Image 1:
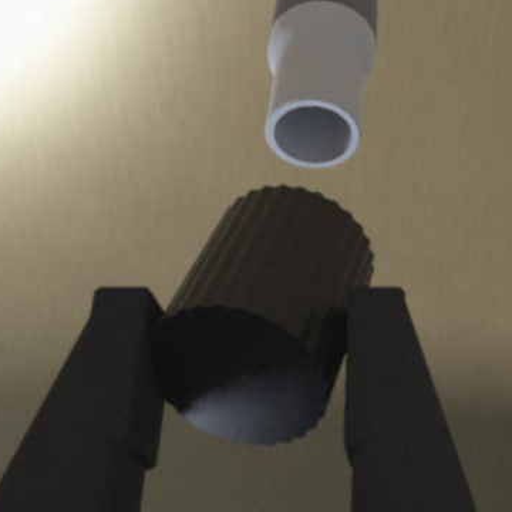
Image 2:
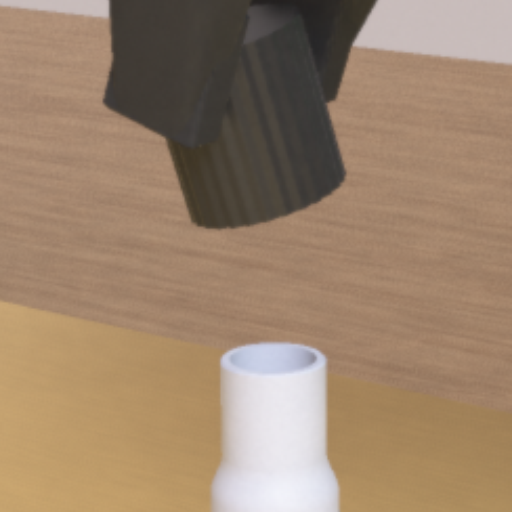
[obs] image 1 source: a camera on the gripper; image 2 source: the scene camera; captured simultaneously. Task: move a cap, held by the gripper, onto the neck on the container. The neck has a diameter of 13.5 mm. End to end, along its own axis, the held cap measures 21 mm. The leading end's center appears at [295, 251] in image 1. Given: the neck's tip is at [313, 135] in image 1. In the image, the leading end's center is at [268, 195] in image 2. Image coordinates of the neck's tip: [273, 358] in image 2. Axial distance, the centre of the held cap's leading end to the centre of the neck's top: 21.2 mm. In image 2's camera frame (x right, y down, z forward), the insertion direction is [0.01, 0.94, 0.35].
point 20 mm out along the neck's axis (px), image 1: [301, 244]
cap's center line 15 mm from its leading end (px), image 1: [255, 336]
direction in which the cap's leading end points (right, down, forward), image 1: [0.20, -0.47, 0.86]
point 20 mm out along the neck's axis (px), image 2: [270, 204]
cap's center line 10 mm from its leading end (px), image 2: [245, 120]
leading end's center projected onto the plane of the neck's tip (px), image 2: [270, 359]
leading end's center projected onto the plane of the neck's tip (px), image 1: [309, 134]
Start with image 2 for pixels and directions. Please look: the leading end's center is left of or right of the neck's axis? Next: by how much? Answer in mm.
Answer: 0.3 mm left
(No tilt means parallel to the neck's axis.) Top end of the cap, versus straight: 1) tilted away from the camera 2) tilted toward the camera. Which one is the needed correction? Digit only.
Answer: 1
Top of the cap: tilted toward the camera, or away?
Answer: Toward
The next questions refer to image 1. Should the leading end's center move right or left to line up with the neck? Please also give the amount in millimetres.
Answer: 0.6 mm right
